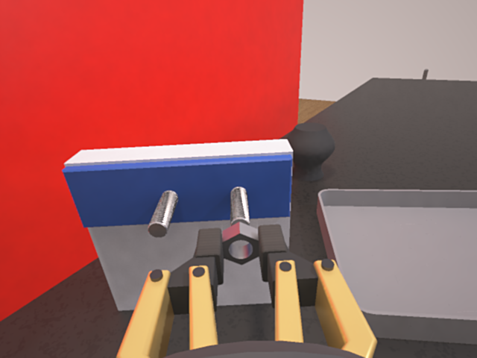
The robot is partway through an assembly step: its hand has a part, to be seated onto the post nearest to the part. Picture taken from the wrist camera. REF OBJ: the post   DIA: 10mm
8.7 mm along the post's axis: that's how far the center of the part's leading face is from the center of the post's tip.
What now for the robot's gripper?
It's lined up and straight, so slide it straight on.
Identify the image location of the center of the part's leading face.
x=240, y=237
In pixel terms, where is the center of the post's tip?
x=240, y=226
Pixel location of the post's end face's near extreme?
x=239, y=218
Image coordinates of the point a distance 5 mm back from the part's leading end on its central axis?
x=240, y=244
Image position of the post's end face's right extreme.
x=249, y=225
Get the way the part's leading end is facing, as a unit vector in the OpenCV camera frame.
[-0.02, -0.46, 0.89]
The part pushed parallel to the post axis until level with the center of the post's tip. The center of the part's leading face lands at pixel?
x=240, y=226
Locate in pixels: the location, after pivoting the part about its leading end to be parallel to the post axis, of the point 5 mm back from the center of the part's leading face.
x=240, y=244
